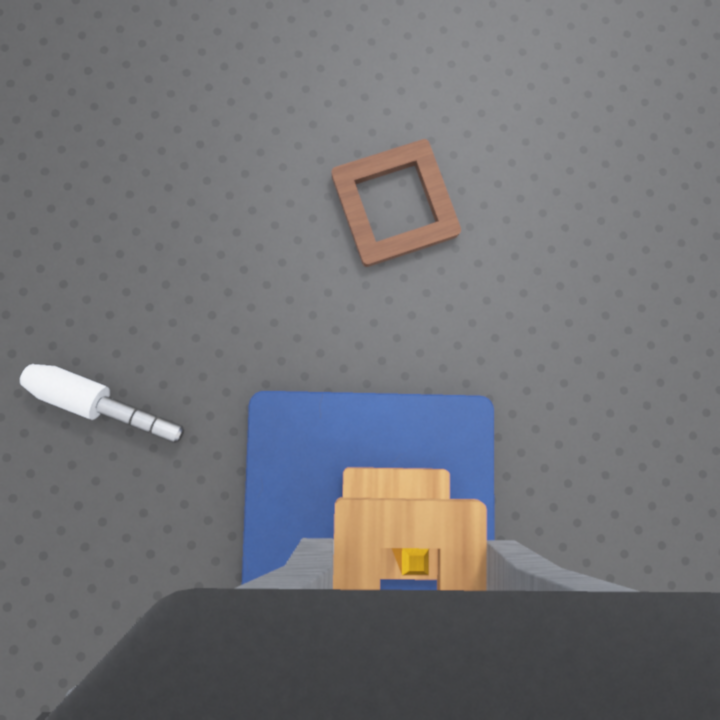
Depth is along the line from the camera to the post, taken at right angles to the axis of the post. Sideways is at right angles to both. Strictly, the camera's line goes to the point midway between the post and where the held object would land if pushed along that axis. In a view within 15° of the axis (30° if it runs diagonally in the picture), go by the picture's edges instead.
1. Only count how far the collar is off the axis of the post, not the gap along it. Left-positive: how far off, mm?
3 mm
